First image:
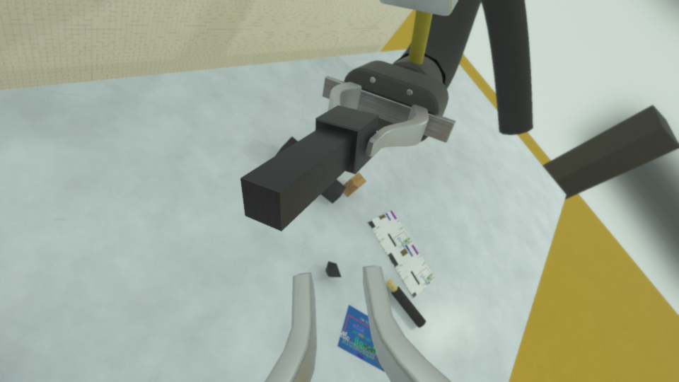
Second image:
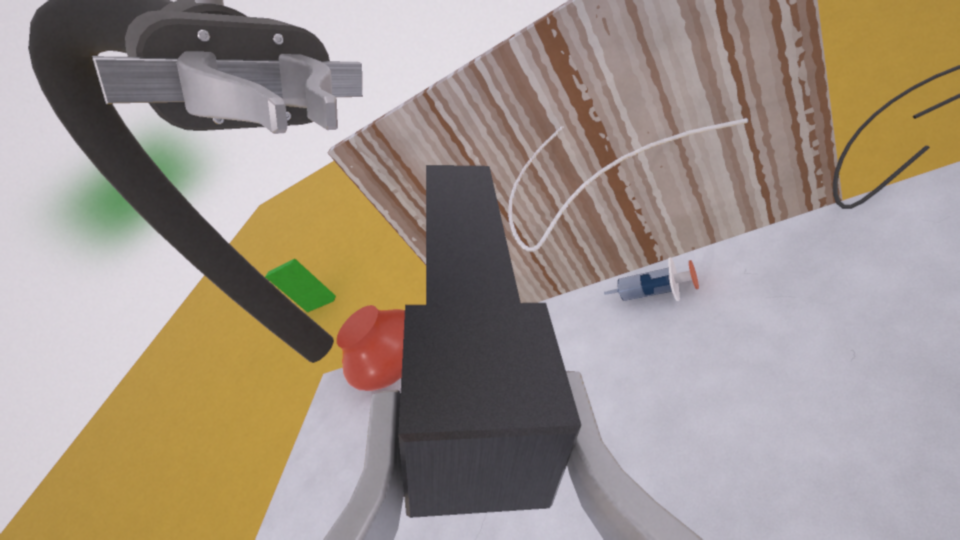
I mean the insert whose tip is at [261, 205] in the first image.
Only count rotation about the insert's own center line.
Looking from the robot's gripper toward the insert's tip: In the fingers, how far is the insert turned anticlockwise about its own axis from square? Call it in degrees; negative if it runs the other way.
-7

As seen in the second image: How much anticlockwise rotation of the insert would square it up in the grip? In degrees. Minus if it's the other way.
+7
